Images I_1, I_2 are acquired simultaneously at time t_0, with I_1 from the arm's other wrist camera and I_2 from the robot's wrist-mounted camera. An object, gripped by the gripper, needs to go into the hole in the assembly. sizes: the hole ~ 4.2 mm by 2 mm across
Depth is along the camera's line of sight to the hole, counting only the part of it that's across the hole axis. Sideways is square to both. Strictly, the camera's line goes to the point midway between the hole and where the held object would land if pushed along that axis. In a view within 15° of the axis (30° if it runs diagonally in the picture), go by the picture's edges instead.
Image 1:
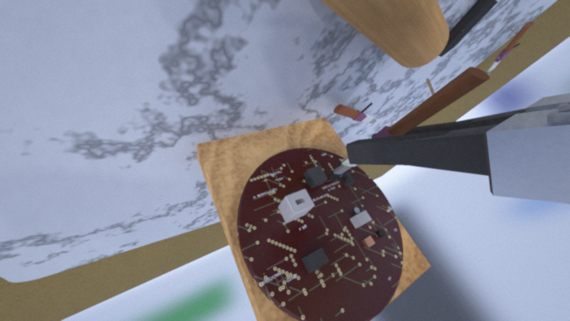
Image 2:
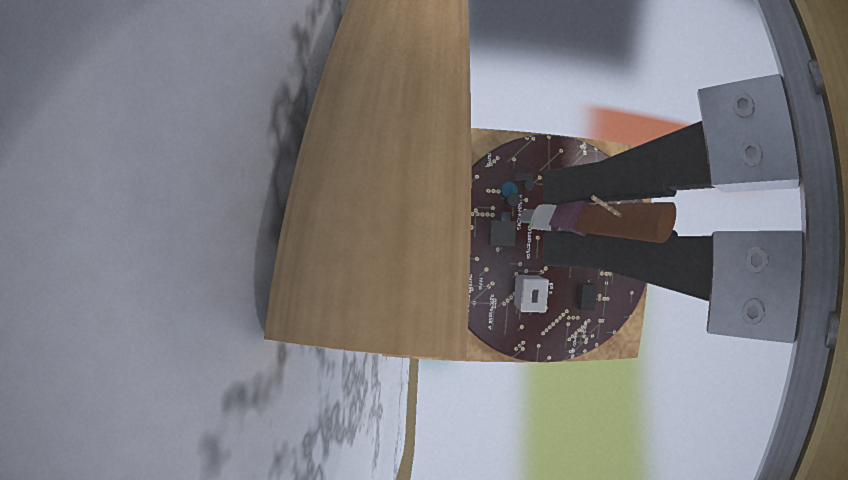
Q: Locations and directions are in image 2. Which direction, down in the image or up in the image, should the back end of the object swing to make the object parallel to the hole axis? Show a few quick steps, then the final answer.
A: Tip at (522, 216)
50 mm back along its center line: (617, 219)
If it were straight, that would be at (585, 200)
The difference has a component of 17.8 px down in the image
At about 5.65 px/mm, that's 17.8 / 5.65 = 3.2 mm
Its back end leans asin(3.2 / 50) = 4° that way, so its tip points up in the image
Final answer: up

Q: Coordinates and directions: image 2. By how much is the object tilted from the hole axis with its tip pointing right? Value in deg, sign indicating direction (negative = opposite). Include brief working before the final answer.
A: Tip at (522, 216)
50 mm back along its center line: (617, 219)
If it were straight, that would be at (585, 200)
The difference has a component of 33.4 px right
At about 4.9 px/mm, that's 33.4 / 4.9 = 6.8 mm
Its back end leans asin(6.8 / 50) = 8° that way, so its tip points left
Final answer: -8

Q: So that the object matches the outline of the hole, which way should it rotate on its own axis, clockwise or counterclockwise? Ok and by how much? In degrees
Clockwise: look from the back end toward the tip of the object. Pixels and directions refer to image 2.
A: counterclockwise, 23°

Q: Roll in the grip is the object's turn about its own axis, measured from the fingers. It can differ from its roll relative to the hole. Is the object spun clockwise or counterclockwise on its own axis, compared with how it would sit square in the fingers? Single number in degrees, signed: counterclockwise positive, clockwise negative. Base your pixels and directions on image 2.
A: -26

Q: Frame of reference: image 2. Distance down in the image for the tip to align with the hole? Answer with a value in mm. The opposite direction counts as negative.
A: 25.0

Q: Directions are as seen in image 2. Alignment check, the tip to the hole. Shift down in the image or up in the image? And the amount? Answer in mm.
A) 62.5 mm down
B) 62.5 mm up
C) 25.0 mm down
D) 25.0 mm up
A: C

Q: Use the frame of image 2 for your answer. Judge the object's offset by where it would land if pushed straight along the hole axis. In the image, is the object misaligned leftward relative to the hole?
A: Yes
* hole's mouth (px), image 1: (300, 200)
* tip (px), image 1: (337, 172)
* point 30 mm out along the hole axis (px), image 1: (333, 163)
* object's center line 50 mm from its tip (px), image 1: (427, 109)
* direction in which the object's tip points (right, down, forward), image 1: [-0.29, 0.40, 0.87]
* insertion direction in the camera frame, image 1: [-0.28, 0.53, 0.80]
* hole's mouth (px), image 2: (535, 295)
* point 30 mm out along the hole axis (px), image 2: (566, 316)
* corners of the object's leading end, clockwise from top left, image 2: (523, 209), (527, 212), (522, 222), (518, 220)
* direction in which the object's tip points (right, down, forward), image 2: [-0.08, -0.07, 0.99]
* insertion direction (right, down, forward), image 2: [0.05, -0.01, 1.00]
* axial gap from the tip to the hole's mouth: 0.3 mm
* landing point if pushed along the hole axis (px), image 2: (522, 216)
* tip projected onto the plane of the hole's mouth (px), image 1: (336, 172)
